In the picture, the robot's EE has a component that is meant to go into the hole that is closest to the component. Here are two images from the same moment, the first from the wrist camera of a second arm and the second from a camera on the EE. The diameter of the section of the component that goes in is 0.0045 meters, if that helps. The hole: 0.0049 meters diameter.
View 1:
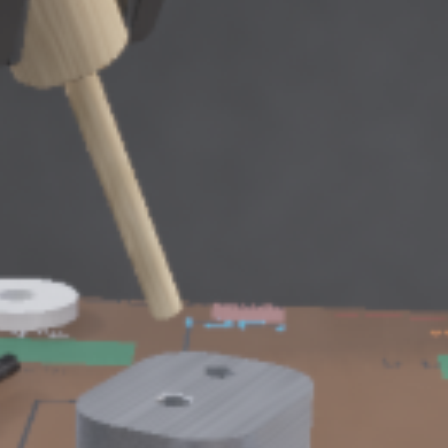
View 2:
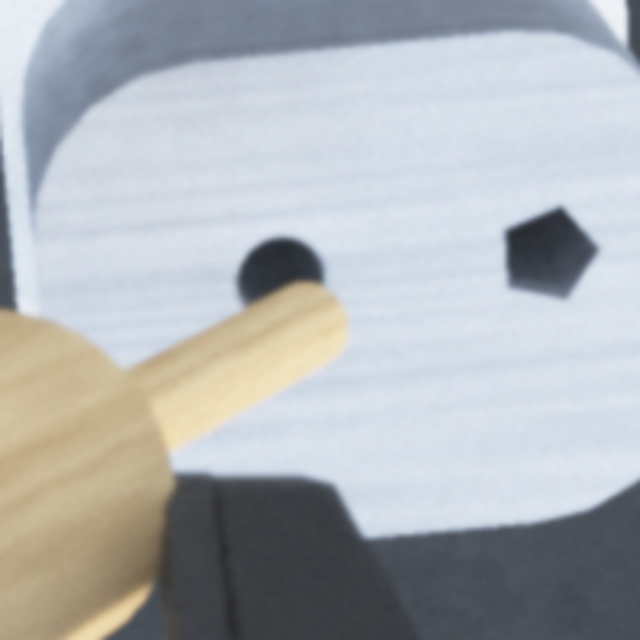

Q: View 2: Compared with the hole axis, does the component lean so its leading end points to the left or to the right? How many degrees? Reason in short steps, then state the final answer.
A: Leading end at [308, 325]
30 mm back along its center line: [96, 438]
If it were straight, that would be at [372, 529]
The difference has a component of 237.0 px to the left
At about 22.26 px/mm, that's 237.0 / 22.26 = 10.6 mm
Its rear end leans asin(10.6 / 30) = 21° that way, so its leading end points to the right
Final answer: Right, 21°
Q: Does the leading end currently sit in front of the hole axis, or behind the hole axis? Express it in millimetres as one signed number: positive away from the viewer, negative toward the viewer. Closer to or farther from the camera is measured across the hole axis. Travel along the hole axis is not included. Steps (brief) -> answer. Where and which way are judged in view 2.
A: View 2: leading end at [308, 325], hole at [281, 280]
View 1: leading end at [166, 309], hole at [174, 400]
Let g be the gap along the axis, d the offset away from view 2's camera, and s the offset to the right in view 2
s ≈ 0.7 mm
In view 2 it looks 2.6 mm out along the axis: 0.31 g + 0.95 d = 2.6
In view 1 it looks 12.9 mm out along the axis: 0.94 g - 0.09 d + 0.33 s = 12.9
Solving: g = 13.3 mm, d = -1.6 mm
Final answer: -1.6
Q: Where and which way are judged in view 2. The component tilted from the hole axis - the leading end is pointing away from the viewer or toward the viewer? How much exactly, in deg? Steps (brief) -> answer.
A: Leading end at [308, 325]
30 mm back along its center line: [96, 438]
If it were straight, that would be at [372, 529]
The difference has a component of 144.8 px toward the viewer
At about 20.82 px/mm, that's 144.8 / 20.82 = 7.0 mm
Its rear end leans asin(7.0 / 30) = 13° that way, so its leading end points away from the viewer
Final answer: Away, 13°
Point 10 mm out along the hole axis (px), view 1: [175, 334]
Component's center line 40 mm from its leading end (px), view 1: [70, 54]
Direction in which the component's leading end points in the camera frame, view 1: [0.27, 0.68, 0.68]
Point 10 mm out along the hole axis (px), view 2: [297, 335]
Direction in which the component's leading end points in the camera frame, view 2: [0.41, -0.19, 0.89]
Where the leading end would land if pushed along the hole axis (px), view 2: [285, 251]
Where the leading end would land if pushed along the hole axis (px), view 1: [165, 397]
